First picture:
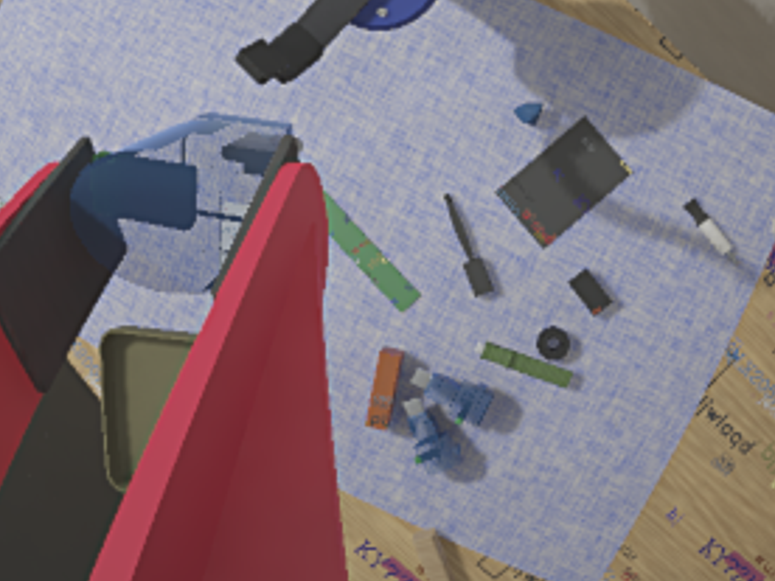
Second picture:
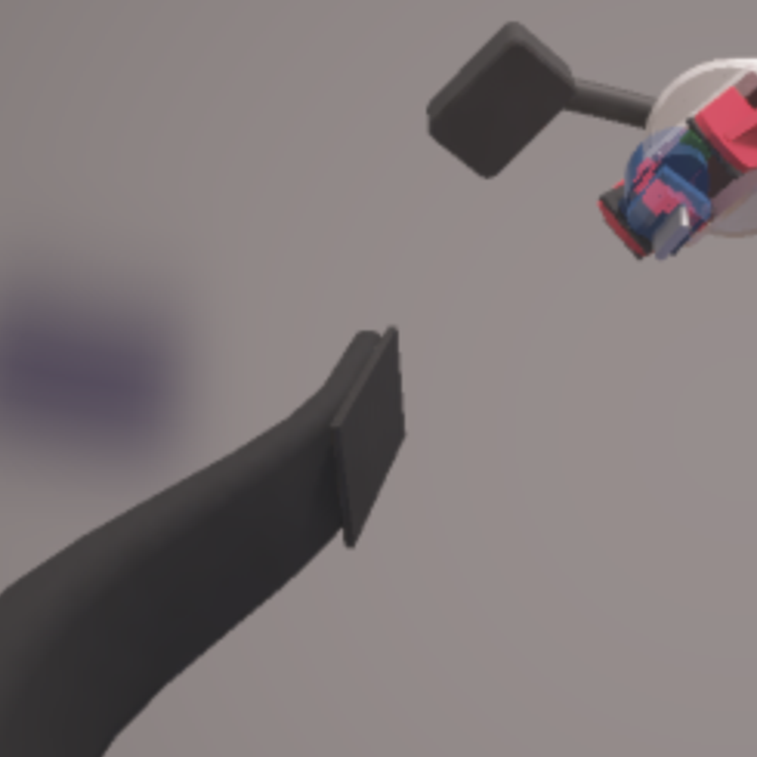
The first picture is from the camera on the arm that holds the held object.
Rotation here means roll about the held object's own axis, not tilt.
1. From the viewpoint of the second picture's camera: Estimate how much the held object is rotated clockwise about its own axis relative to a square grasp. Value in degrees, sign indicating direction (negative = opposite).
-8.2
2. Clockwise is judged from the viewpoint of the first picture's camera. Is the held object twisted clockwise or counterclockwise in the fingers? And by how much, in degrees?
Clockwise, 8.2°
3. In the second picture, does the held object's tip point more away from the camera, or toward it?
Toward
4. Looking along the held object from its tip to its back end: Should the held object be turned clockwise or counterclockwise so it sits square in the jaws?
Clockwise
